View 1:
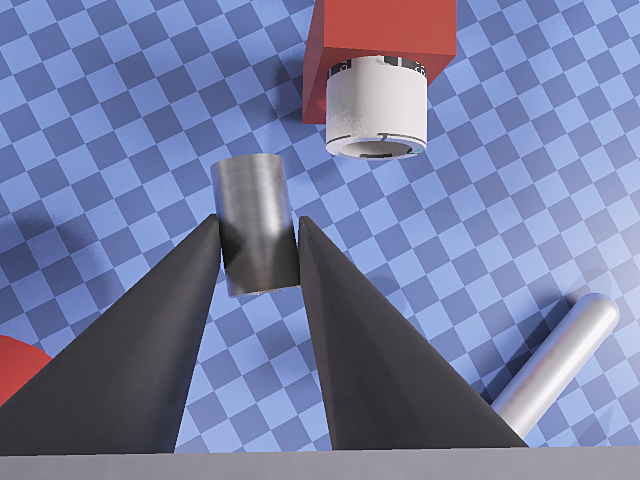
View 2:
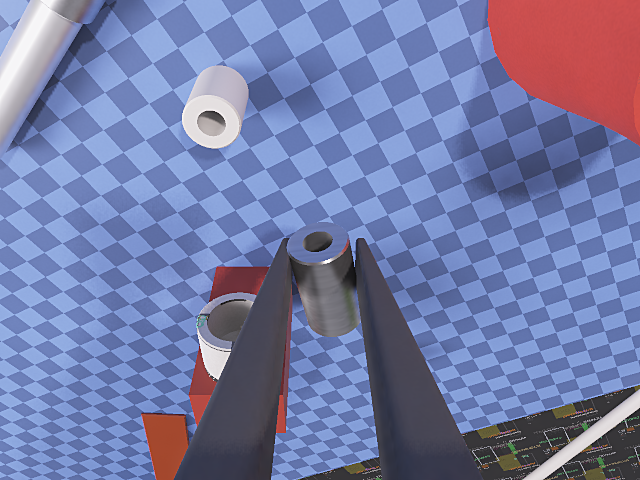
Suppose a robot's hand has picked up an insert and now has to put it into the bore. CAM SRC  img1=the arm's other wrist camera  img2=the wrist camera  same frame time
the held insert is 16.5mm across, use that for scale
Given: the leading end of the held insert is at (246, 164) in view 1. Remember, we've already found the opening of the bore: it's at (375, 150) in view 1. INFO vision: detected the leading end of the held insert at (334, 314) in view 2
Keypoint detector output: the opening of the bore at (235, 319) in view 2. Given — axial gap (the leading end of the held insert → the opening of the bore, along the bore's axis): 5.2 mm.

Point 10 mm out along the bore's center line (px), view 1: (375, 192)
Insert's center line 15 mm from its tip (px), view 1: (256, 230)
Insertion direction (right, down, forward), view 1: [0.02, -1.00, 0.07]
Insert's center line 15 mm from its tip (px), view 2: (326, 279)
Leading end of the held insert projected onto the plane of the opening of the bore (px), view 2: (334, 326)
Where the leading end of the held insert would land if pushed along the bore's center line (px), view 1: (247, 141)

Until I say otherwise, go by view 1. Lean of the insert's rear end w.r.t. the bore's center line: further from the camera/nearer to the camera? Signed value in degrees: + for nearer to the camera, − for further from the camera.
1

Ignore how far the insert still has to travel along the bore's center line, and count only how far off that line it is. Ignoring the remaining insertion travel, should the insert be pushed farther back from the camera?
Yes.

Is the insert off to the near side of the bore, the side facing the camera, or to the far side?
near
